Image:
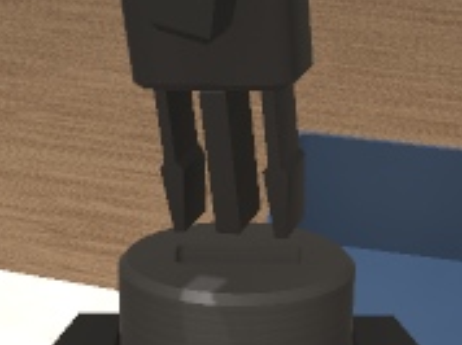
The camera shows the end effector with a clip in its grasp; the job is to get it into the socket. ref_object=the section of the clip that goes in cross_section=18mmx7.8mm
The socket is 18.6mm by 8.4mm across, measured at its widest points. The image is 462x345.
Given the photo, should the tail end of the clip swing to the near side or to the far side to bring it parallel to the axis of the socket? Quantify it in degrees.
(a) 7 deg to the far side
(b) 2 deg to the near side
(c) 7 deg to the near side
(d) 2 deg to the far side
a
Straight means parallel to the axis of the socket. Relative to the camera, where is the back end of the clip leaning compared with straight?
Toward the camera
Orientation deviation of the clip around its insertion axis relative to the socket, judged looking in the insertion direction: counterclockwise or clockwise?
clockwise
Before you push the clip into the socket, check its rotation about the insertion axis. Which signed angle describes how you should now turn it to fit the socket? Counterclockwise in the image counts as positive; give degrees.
+22°
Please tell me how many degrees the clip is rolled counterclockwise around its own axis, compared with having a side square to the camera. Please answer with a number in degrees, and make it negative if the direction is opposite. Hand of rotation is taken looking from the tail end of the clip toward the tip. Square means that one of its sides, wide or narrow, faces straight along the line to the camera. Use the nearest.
-24
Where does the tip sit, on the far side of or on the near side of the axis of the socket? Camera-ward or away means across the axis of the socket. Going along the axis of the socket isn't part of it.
Near side
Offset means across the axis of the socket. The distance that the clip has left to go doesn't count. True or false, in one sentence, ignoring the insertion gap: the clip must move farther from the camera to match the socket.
True, it must move farther from the camera.
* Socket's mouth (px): [239, 254]
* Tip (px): [239, 223]
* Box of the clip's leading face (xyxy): [173, 208, 305, 239]
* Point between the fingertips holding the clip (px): [217, 15]
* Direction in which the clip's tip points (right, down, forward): [0.11, 0.89, 0.44]
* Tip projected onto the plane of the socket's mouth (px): [238, 274]
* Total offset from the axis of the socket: 8.7 mm
